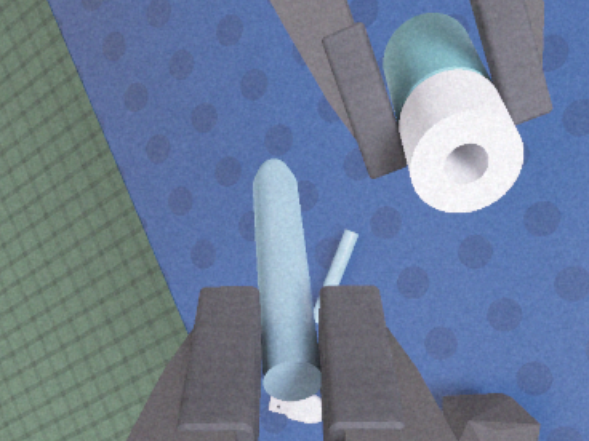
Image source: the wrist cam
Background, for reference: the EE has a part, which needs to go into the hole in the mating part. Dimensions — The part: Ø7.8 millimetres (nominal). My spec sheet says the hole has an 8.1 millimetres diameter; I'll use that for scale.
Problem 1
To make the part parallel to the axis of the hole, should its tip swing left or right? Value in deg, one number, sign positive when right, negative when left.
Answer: 2.8
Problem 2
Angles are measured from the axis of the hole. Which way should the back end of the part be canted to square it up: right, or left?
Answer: It should be canted left.
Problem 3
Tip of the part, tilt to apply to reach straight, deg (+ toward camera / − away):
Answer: -2.9°
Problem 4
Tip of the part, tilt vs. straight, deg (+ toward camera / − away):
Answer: 2.9°
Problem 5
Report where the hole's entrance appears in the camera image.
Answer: (466, 164)
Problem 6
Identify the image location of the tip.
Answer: (273, 172)
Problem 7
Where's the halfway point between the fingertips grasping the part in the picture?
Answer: (289, 321)
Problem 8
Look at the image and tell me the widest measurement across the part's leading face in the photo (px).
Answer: 29 px
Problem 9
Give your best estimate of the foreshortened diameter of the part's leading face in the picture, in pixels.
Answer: 26 px
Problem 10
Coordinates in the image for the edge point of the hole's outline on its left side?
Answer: (443, 168)
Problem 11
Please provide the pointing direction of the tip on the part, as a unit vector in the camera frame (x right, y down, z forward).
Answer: [-0.07, -0.71, 0.70]
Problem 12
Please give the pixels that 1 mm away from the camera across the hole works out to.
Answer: 5.0
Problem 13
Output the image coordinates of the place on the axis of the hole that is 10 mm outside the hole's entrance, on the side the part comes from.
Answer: (477, 192)
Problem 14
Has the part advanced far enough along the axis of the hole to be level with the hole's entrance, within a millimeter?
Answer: Yes
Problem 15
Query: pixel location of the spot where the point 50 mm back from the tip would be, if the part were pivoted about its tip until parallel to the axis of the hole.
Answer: (269, 360)
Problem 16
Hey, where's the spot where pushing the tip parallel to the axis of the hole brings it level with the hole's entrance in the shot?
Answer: (273, 171)
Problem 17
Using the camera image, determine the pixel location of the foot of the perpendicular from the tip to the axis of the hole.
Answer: (466, 165)
